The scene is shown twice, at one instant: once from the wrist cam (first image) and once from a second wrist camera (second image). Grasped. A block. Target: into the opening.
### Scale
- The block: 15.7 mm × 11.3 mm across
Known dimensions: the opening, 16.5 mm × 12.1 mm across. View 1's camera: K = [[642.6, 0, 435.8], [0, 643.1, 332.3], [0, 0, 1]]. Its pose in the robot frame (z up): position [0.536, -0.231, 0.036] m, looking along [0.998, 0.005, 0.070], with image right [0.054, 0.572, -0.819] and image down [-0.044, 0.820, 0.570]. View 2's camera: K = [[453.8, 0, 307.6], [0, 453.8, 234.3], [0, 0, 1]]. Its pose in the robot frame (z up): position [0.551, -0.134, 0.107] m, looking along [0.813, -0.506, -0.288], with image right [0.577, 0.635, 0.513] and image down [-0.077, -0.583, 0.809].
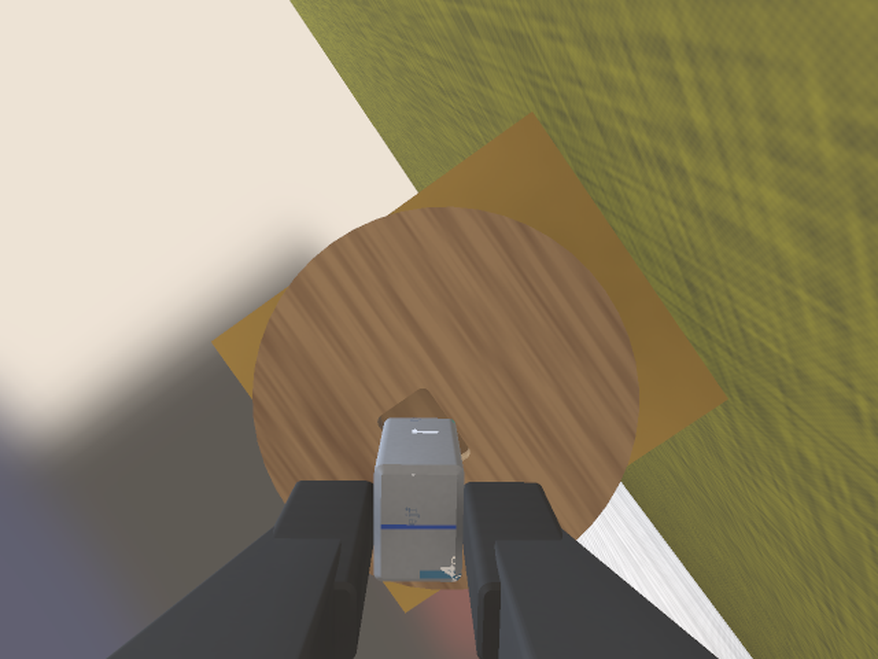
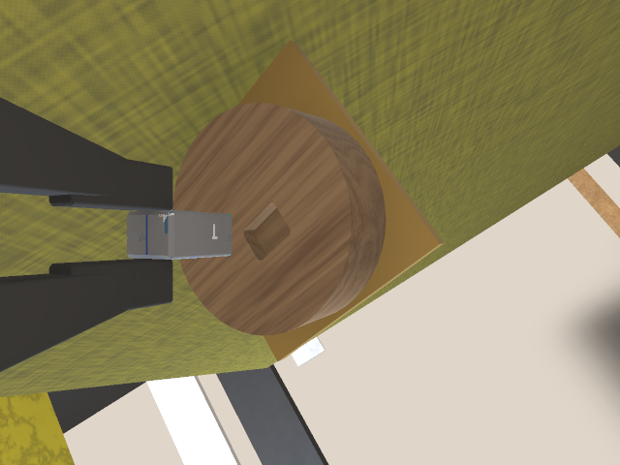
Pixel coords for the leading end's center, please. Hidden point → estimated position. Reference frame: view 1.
(419, 464)

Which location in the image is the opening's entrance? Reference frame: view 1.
(423, 436)

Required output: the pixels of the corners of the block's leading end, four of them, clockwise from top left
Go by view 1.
(390, 421), (449, 422), (447, 505), (389, 504)

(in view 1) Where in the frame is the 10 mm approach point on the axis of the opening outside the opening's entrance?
(420, 449)

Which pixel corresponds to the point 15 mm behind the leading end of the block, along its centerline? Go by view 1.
(418, 502)

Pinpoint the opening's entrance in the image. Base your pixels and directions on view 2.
(266, 232)

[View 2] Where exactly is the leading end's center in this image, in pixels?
(211, 234)

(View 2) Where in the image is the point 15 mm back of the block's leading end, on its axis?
(171, 234)

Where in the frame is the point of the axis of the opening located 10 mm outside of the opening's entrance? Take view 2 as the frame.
(244, 234)

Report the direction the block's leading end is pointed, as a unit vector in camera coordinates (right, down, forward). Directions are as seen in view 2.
[0.49, 0.00, 0.87]

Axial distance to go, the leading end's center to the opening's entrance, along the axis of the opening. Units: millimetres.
22.5 mm

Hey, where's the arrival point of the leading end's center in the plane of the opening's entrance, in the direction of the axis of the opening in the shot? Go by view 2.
(263, 230)

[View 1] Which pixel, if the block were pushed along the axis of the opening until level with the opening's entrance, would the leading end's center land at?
(426, 432)

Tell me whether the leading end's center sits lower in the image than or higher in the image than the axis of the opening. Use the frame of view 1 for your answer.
higher

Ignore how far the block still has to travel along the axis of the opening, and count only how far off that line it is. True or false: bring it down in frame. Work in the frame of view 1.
True

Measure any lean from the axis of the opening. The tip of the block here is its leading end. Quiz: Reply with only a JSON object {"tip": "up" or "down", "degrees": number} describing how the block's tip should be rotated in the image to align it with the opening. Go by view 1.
{"tip": "down", "degrees": 4}

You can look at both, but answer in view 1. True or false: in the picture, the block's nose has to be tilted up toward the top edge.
False

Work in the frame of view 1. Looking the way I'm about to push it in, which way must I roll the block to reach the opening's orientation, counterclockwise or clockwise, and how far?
Counterclockwise, 36°.

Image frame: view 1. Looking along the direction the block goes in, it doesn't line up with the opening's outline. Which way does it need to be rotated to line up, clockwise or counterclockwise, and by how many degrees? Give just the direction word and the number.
counterclockwise 36
